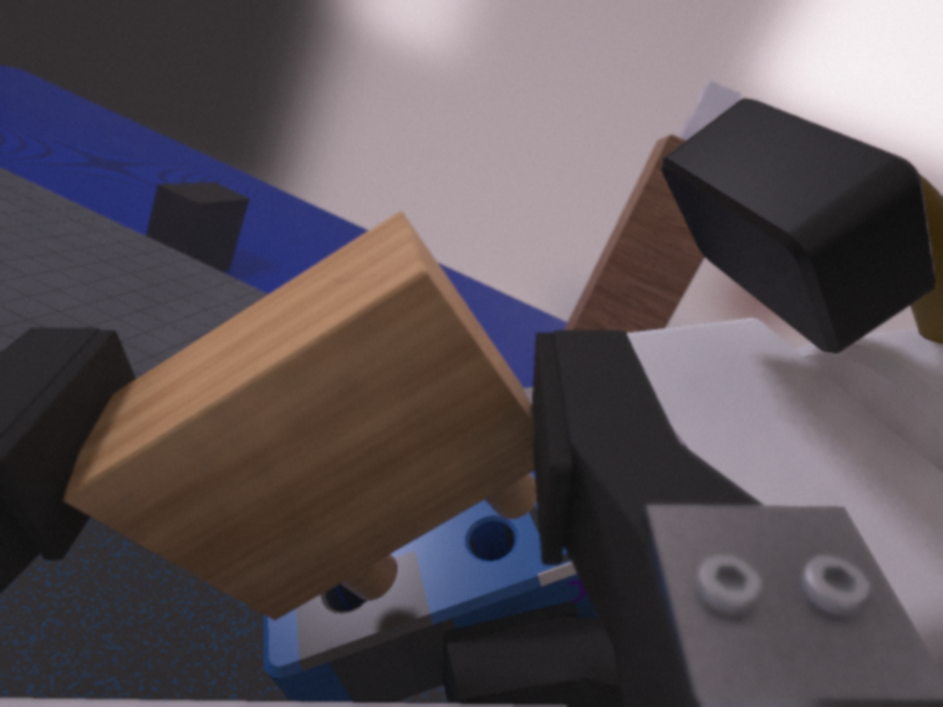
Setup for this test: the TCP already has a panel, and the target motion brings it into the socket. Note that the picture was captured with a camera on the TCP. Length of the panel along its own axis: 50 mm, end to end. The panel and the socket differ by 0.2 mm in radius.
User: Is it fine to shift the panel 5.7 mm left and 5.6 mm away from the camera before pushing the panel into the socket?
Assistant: Not yet. Swing the panel's tail end 19° right, pivoting on its leading end. Then make that move, and slide it straight in.
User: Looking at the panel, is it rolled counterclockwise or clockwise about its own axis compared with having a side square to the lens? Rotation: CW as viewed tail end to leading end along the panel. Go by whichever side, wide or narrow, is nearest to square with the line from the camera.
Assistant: Clockwise
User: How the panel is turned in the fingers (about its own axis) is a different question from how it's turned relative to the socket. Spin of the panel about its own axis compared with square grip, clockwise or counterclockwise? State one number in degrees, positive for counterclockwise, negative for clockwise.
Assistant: 18
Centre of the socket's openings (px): x=420, y=562
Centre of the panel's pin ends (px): x=447, y=538
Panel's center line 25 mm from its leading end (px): x=362, y=459
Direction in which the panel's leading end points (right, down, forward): [0.46, 0.64, 0.61]
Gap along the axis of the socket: 11.3 mm
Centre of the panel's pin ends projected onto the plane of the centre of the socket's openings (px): x=458, y=575
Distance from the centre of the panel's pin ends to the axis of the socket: 8.0 mm
